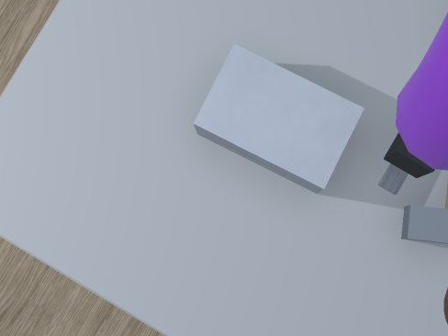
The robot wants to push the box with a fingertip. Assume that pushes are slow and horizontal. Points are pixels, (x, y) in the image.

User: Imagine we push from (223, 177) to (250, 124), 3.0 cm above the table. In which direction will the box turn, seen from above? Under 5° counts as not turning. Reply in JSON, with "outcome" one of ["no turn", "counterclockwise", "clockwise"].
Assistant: {"outcome": "clockwise"}
